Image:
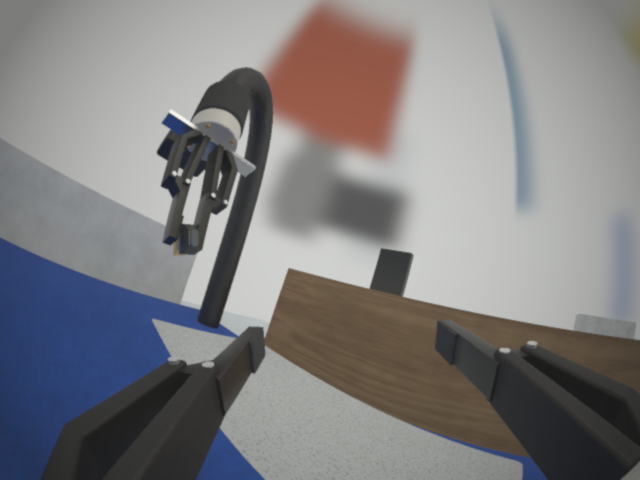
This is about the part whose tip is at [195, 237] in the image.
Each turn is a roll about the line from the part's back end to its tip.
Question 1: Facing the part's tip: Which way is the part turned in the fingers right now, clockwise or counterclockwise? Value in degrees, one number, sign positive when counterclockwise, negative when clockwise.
+18
